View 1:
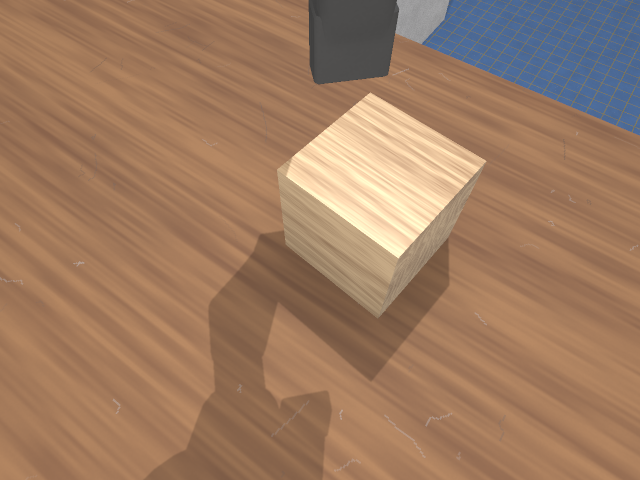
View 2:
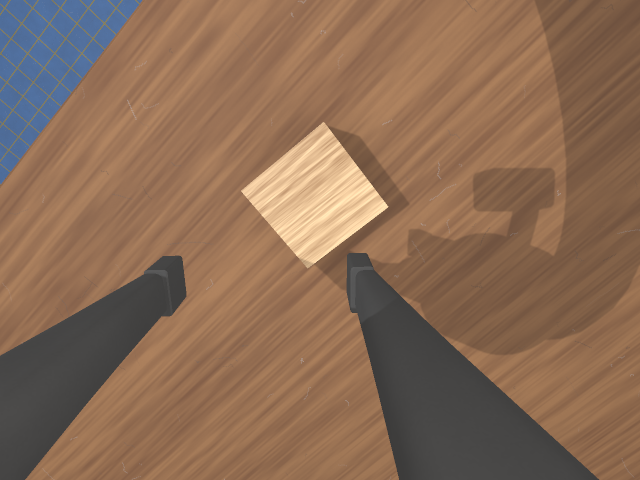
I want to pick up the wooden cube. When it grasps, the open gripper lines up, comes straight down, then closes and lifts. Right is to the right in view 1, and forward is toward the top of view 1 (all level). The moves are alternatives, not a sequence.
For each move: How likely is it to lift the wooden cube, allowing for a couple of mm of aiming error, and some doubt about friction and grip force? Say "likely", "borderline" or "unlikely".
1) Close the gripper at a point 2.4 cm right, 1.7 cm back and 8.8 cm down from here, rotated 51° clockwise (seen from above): likely
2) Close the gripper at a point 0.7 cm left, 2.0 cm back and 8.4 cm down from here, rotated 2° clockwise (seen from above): unlikely
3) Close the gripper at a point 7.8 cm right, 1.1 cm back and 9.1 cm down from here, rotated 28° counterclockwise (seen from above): unlikely
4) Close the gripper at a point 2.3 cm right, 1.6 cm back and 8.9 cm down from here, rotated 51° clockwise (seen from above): likely
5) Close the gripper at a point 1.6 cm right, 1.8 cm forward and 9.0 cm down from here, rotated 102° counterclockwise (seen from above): unlikely
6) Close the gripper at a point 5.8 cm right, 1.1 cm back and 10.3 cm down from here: unlikely
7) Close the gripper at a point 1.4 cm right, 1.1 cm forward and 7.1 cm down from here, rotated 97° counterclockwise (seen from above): unlikely
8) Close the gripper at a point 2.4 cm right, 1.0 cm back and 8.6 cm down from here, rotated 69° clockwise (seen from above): unlikely
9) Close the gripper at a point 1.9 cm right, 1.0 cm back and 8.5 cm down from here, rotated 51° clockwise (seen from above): likely
